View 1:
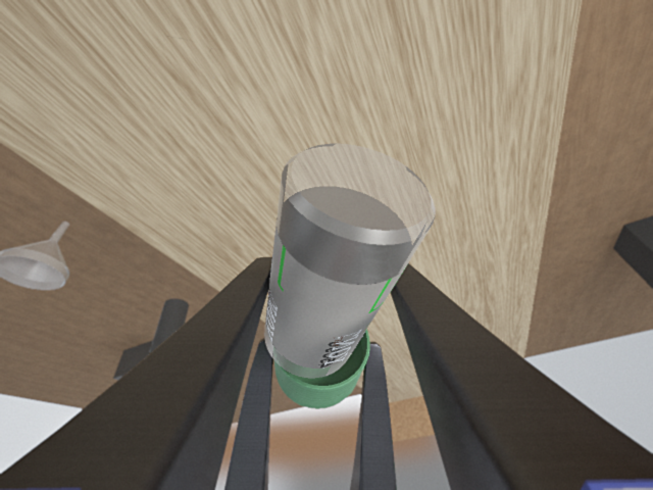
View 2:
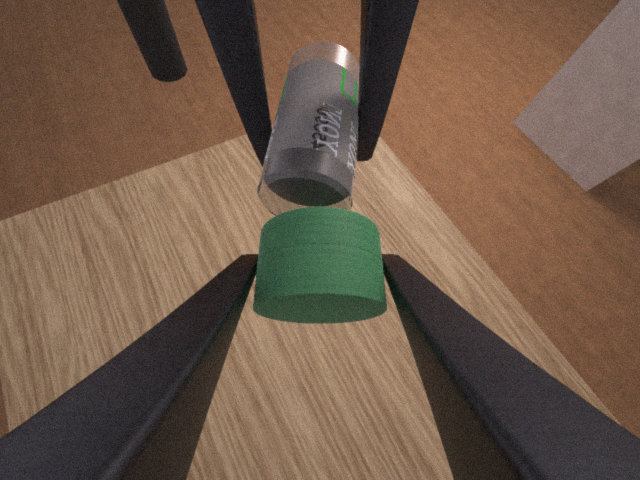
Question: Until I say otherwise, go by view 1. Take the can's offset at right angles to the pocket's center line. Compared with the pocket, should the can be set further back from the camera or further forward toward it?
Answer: Further back
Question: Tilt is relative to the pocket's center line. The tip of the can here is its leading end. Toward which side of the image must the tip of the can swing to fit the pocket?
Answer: Right
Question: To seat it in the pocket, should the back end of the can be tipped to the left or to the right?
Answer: left
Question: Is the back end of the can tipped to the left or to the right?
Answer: right
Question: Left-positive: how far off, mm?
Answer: 5.8 mm
